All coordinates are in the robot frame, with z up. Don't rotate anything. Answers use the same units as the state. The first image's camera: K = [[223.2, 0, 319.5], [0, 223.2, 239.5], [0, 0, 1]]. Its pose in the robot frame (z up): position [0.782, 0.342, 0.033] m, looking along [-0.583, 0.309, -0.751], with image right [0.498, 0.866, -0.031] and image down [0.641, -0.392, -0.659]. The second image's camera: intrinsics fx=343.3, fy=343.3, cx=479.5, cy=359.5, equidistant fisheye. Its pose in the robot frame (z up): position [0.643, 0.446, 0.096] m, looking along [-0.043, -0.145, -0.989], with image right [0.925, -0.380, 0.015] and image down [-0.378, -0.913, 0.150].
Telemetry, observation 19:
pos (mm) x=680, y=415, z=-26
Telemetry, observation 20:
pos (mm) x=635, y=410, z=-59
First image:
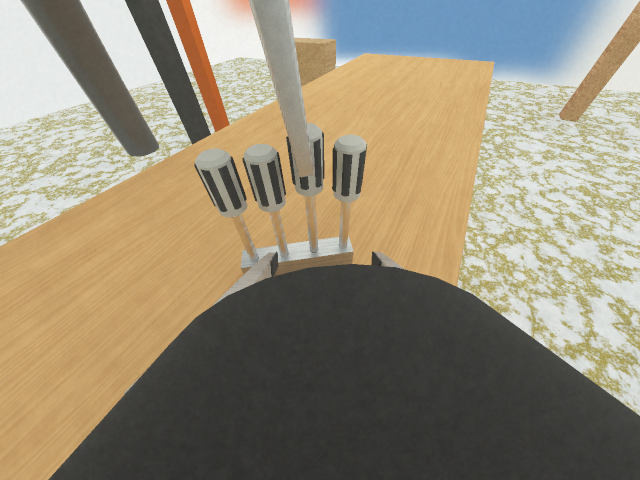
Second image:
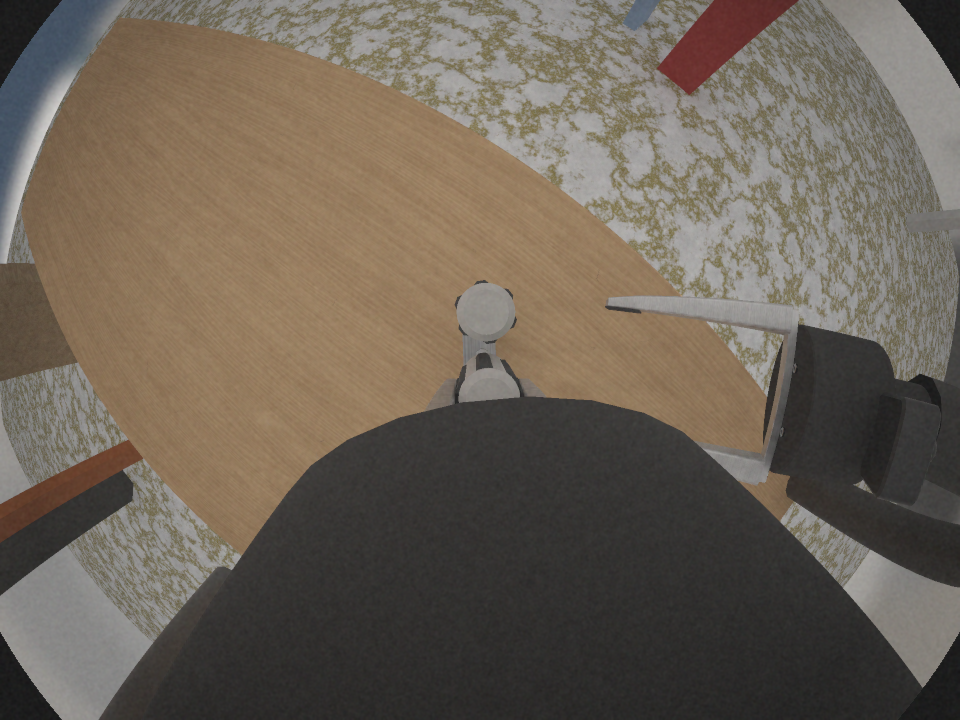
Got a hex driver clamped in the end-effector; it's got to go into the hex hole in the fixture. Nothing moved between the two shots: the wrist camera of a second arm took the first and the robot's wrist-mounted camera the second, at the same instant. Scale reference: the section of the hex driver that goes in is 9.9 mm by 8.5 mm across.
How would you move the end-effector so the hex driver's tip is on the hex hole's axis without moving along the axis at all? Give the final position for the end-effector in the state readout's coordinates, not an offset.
x=635, y=410, z=-59
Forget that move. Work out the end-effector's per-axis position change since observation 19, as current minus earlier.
x=-45, y=-5, z=-33
